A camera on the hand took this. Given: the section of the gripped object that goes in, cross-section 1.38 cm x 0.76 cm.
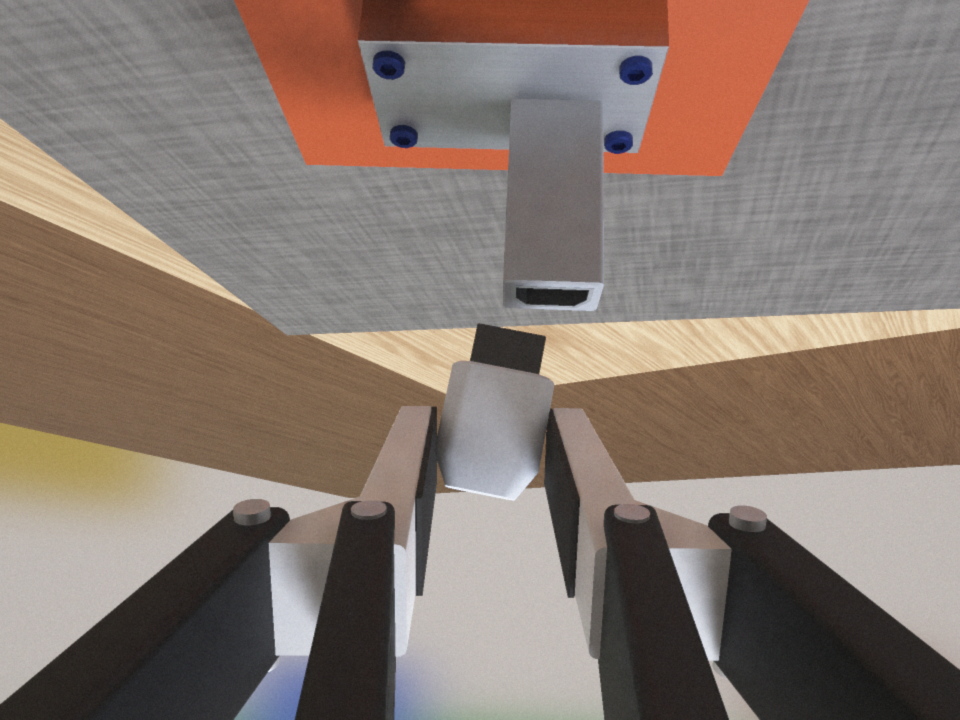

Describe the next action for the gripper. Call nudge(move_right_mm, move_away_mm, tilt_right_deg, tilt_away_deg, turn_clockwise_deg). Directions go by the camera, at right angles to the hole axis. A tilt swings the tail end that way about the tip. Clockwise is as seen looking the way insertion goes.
nudge(7.9, 0.2, 9, -5, -2)
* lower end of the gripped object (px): [511, 334]
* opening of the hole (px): [551, 297]
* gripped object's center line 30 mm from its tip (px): [482, 481]
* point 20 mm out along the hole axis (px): [549, 390]
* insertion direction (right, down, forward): [0.05, -0.94, 0.32]
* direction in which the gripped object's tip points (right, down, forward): [0.20, -0.96, 0.22]
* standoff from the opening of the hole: 8.4 mm
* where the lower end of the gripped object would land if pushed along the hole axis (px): [512, 295]
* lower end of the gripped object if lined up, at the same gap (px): [550, 335]
